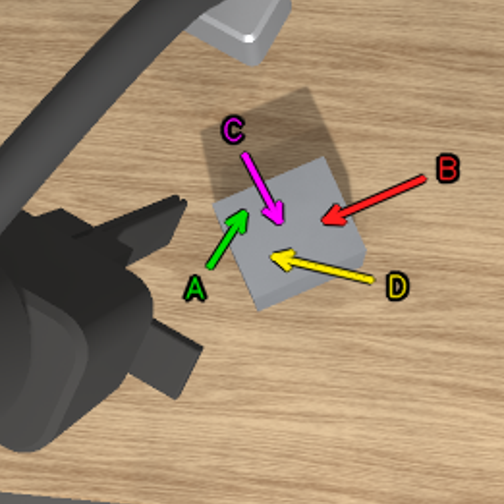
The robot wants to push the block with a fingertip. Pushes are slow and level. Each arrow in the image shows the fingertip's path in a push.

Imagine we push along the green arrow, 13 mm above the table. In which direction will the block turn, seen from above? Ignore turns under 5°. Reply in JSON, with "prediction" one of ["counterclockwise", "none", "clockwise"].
{"prediction": "clockwise"}

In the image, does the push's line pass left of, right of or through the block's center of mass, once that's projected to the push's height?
Left of it

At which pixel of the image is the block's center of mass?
(289, 236)

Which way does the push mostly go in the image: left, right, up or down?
up
